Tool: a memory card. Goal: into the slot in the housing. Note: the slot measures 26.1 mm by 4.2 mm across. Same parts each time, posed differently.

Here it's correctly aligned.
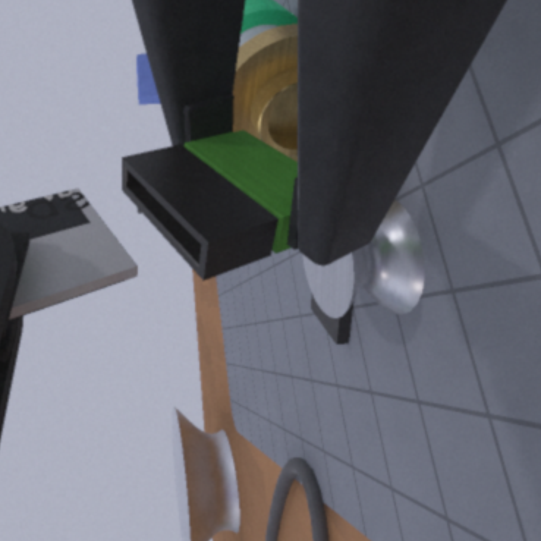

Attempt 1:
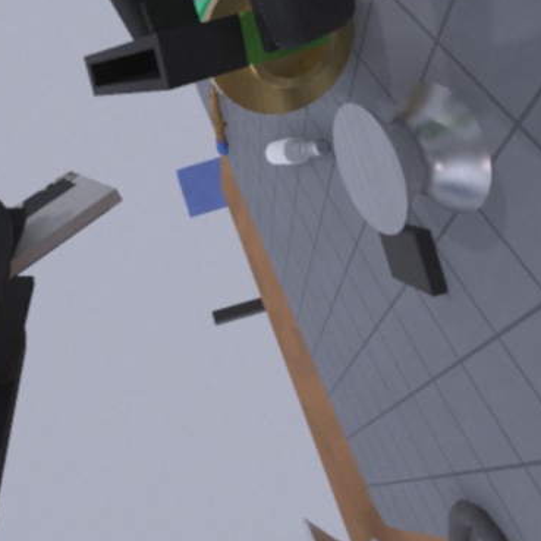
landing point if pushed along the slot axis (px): [142, 165]
